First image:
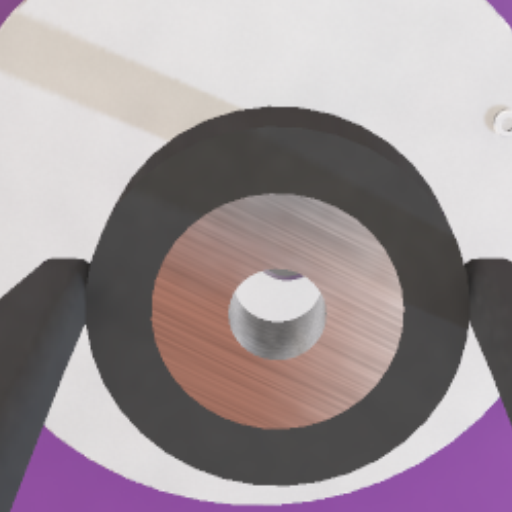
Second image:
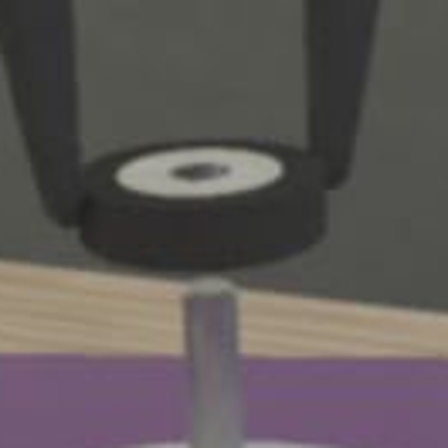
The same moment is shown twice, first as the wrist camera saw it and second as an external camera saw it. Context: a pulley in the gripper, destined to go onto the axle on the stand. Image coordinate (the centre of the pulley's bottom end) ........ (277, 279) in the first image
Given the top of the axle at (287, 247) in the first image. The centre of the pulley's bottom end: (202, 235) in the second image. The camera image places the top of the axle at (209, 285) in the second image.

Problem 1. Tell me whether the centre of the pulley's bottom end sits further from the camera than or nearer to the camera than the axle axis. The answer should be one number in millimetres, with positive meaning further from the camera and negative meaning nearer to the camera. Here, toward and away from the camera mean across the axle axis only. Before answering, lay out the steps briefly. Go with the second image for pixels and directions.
The second image: leading end at (202, 235), axle at (209, 285)
The first image: leading end at (277, 279), axle at (287, 247)
Let g be the gap along the axis, d the offset away from the second image's camera, and s the offset to the right in the second image
s ≈ -0.9 mm
In the second image it looks 8.6 mm out along the axis: 0.95 g + 0.32 d = 8.6
In the first image it looks 3.7 mm out along the axis: 0.32 g - 0.88 d + 0.35 s = 3.7
Solving: g = 9.4 mm, d = -1.1 mm
Final answer: -1.1
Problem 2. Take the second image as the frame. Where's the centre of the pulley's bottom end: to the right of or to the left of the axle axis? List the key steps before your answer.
Leading end at (202, 235), axle at (209, 285)
Gap along the axis ≈ 9.5 mm
Pushed straight on, it lands at (204, 288)
Its miss has a component of 5.1 px to the left
Scale that way ≈ 5.96 px/mm
Offset = 5.1 / 5.96 = 0.9 mm
Final answer: left
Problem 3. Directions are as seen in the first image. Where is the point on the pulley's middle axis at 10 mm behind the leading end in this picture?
(277, 311)
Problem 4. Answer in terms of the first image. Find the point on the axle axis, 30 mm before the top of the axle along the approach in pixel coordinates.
(289, 344)
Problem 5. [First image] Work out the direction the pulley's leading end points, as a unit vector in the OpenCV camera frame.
[0.00, -0.30, 0.96]
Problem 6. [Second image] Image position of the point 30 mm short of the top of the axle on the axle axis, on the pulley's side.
(202, 116)
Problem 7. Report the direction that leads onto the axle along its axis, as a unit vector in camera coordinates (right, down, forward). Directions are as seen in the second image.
[0.09, 0.96, 0.28]
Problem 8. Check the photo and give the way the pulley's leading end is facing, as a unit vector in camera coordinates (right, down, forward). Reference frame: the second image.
[0.10, 0.96, 0.27]
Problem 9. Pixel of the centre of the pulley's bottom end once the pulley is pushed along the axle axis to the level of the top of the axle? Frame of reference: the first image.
(277, 253)
